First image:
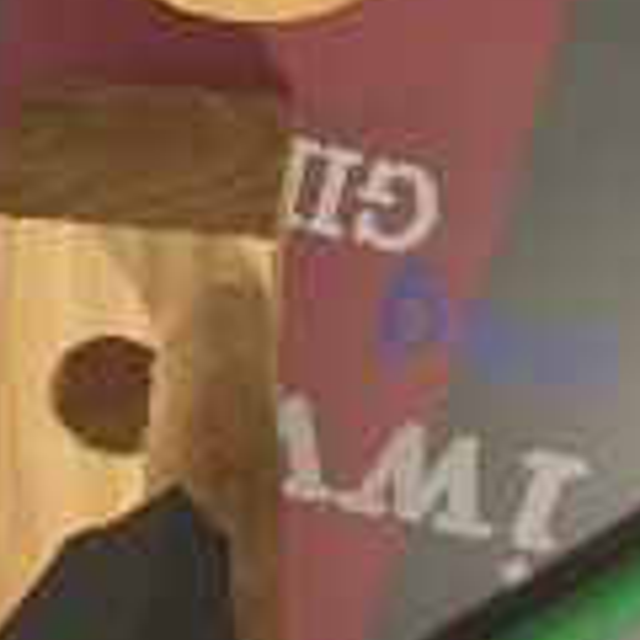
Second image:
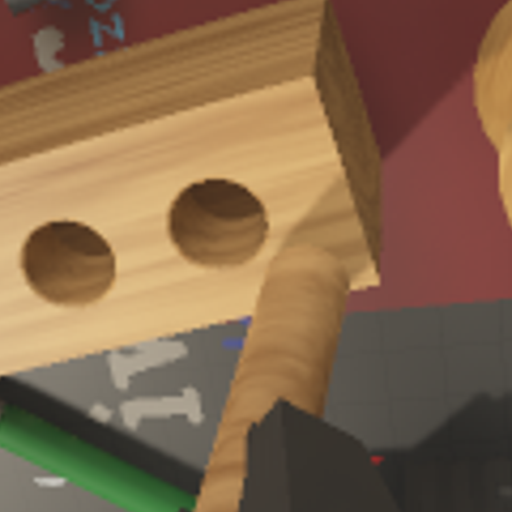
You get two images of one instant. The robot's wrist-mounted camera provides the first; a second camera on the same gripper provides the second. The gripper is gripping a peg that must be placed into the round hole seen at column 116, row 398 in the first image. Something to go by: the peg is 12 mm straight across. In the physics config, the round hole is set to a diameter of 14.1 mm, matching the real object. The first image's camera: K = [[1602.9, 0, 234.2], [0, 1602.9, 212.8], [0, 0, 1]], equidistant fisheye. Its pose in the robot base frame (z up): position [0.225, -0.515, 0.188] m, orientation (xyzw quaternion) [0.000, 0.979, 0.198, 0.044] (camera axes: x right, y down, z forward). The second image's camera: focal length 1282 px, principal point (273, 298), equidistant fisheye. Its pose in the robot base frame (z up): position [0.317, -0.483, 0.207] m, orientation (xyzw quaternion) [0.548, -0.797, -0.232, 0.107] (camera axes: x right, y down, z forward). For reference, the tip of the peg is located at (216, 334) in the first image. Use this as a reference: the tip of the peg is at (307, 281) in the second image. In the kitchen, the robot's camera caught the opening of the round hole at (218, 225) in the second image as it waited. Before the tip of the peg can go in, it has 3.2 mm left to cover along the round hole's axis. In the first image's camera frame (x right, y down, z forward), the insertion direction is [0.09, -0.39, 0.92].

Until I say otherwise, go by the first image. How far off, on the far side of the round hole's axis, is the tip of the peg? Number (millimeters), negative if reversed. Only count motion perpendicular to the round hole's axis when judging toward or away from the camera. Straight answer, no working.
-12.0
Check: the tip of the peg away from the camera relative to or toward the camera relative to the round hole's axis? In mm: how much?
12.0 mm toward
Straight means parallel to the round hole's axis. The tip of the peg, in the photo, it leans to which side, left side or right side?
left
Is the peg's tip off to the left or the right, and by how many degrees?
The left, 6°
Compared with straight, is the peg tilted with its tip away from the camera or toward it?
It's tilted with its tip toward the camera.
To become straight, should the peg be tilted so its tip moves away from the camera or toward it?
It should be tilted so its tip moves away from the camera.
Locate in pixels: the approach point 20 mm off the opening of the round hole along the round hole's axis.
(83, 502)
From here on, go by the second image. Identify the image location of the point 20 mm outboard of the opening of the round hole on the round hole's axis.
(199, 293)
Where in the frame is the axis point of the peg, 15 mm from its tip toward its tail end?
(291, 346)
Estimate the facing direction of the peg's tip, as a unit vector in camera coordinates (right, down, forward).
[0.16, -0.58, 0.80]
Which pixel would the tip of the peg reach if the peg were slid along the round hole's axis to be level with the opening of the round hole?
(308, 270)
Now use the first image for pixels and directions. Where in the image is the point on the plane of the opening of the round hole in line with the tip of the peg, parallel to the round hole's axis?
(219, 319)
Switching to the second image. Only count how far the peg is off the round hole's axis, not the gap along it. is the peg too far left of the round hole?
no
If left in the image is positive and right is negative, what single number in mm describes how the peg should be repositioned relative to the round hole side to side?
+13.9 mm
